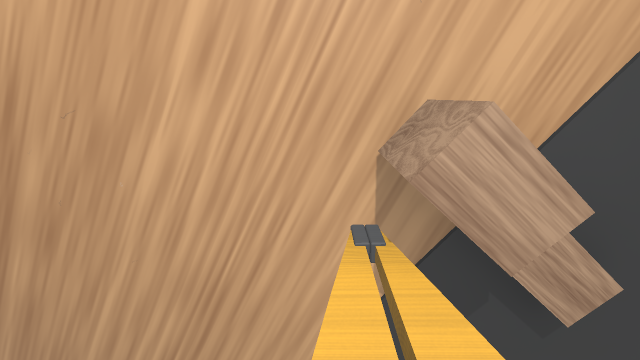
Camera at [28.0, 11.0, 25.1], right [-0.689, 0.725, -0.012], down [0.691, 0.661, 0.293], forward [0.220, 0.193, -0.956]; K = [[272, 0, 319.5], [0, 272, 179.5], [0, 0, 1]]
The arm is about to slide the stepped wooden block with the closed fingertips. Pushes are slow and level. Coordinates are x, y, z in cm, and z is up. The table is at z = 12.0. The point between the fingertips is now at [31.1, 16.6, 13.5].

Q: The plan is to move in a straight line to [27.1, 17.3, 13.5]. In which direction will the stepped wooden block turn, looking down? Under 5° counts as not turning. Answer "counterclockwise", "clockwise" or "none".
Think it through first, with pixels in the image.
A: The push goes from [364, 233] to [440, 183].
In the image, it goes mostly right.
The center of mass is at [490, 205]. Projected to the push's height, it's at [485, 201].
The push's line passes above the center of mass.
Pushing right, above the center of mass, turns it clockwise.
Answer: clockwise

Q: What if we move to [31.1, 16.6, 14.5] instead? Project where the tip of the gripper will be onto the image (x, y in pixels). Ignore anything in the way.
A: [367, 244]
